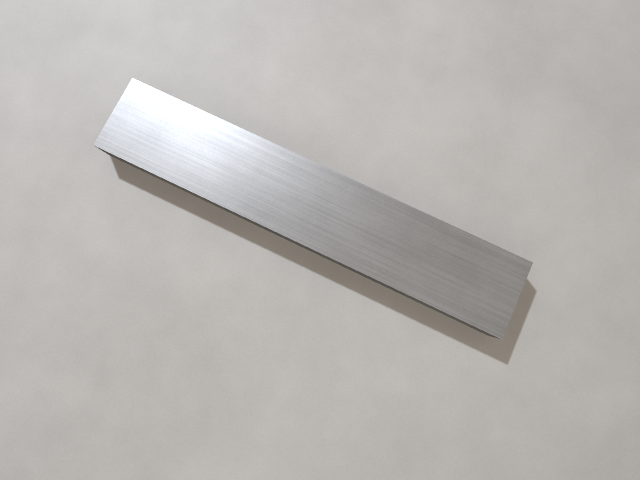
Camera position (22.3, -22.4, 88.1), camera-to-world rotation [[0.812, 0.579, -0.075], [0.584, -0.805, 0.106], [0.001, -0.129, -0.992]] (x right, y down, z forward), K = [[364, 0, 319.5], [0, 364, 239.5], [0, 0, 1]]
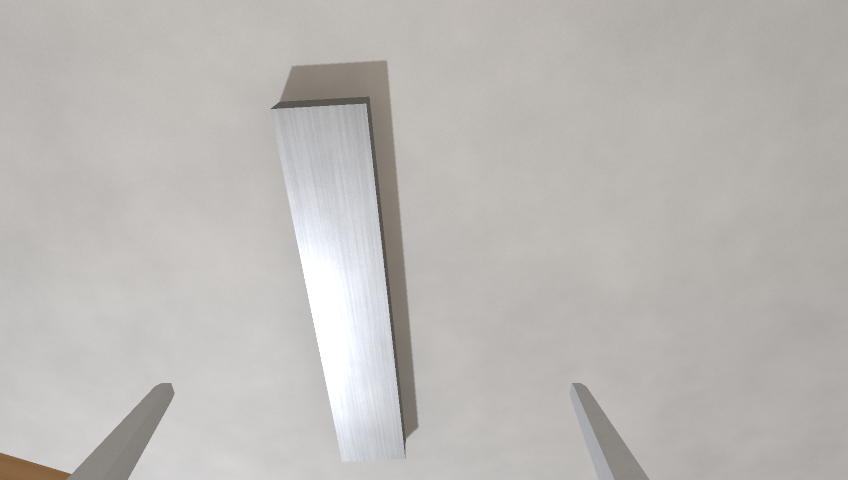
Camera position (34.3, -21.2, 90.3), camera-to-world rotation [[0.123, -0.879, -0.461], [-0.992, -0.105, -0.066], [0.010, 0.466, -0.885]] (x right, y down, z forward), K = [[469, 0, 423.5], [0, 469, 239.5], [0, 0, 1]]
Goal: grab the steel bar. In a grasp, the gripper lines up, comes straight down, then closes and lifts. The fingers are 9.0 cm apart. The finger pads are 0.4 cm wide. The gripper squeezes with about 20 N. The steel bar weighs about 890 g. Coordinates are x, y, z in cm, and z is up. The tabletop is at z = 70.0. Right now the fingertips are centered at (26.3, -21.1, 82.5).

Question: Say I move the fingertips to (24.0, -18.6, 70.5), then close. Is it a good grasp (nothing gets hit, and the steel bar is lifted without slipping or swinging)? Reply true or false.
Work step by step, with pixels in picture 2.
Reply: Open fingertips: (241, 231) and (433, 232)
Their height above the table: 0.5 cm
Way in: clear.
The fingers overlap it by 0.9 cm from their tips.
Width at the pads: 3.8 cm
Once gripped, the pads press on it about 5° from head-on.
Weight: about 890 g
Center of mass: (353, 311), 4.5 cm horizontally from the middle of where it's gripped
That's more twist than the pads can resist.
Answer: false

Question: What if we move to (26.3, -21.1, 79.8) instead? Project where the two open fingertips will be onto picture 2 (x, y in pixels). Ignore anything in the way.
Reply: (218, 314) and (542, 315)

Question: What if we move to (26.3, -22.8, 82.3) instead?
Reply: (255, 389) and (642, 389)

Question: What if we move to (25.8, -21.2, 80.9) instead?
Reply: (209, 359) and (551, 359)

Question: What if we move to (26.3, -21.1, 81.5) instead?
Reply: (191, 358) and (559, 359)
